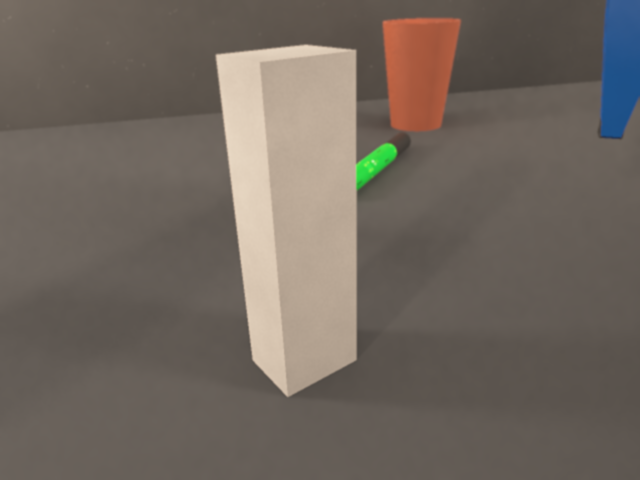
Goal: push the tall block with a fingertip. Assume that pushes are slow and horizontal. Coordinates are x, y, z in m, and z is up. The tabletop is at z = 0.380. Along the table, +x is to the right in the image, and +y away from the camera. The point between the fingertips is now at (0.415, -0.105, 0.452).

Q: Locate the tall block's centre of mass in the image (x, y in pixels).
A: (296, 229)
